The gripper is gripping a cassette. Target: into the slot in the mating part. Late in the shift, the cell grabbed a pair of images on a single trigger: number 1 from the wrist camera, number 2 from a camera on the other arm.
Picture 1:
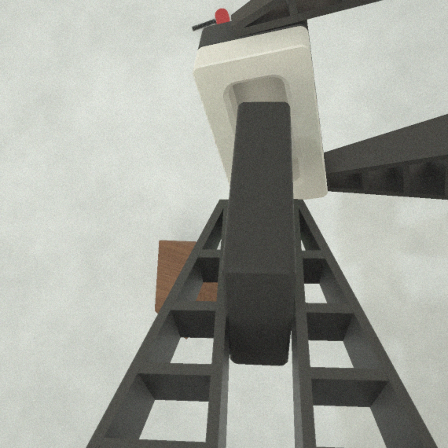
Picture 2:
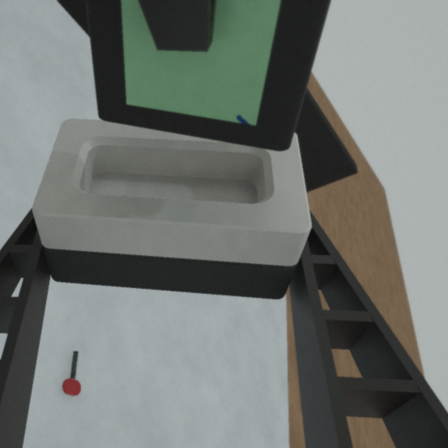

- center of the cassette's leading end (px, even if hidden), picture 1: (263, 157)
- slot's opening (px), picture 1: (266, 140)
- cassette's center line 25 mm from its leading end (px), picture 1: (261, 227)
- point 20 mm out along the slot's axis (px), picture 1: (265, 186)
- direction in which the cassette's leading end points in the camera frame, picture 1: [0.08, -0.74, 0.67]
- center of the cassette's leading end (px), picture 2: (195, 117)
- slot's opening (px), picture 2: (172, 167)
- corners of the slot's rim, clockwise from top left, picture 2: (89, 139), (263, 148), (268, 199), (75, 188)
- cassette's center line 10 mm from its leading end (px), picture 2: (199, 68)
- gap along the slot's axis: 12.7 mm
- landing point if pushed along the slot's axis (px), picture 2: (191, 168)
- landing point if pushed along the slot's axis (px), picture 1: (264, 129)

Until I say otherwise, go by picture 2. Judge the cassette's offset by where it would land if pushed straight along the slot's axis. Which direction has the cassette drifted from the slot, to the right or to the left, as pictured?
It has drifted to the right.

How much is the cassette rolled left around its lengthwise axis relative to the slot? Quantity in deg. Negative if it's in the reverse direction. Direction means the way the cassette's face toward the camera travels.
11

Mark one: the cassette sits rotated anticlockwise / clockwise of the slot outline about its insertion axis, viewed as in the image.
clockwise

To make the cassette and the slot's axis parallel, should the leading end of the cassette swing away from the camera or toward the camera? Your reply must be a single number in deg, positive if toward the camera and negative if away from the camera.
0
